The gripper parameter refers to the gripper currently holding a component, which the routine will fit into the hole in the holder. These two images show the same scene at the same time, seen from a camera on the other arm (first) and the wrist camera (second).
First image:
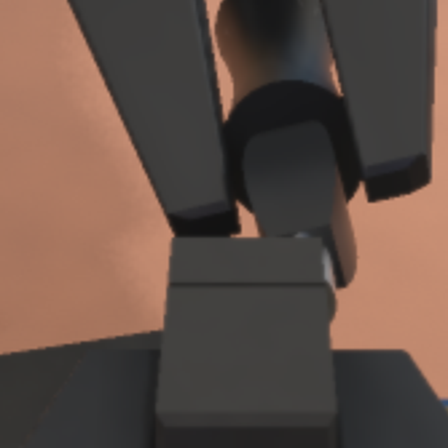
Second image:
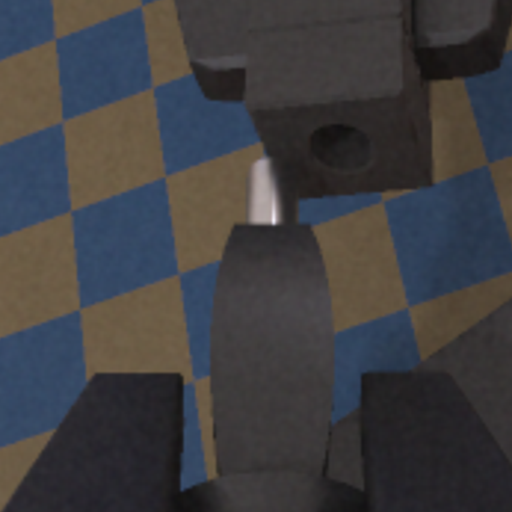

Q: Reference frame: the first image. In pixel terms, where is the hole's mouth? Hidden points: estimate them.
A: (246, 310)
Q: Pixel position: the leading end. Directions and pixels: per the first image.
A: (312, 301)
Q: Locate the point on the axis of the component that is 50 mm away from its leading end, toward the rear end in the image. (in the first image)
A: (280, 67)
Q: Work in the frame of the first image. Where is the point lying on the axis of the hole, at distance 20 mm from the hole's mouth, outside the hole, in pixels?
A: (246, 193)
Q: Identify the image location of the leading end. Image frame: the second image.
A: (272, 176)
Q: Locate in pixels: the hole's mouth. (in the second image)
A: (341, 150)
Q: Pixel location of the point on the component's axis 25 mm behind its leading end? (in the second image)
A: (272, 482)
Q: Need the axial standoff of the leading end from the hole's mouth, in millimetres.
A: 1.7 mm
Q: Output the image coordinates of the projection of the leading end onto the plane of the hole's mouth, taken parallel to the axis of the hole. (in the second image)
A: (272, 158)
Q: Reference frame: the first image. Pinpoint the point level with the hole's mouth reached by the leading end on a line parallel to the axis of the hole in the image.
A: (313, 312)
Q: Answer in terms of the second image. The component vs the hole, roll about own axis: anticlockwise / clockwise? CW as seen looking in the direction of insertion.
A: clockwise
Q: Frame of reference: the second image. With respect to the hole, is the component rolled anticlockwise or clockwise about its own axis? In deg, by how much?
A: clockwise, 14°
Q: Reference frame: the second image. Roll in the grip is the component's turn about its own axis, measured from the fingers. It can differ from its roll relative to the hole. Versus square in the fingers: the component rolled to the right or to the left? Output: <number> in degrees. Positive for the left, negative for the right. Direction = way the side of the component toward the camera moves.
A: 0
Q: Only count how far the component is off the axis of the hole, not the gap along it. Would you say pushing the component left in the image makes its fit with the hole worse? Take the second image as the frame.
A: Yes
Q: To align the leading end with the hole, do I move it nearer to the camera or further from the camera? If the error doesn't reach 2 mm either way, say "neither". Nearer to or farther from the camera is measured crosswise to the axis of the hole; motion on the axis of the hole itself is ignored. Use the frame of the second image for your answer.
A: neither
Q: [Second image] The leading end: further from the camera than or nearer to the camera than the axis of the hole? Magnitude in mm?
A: further, 1.6 mm
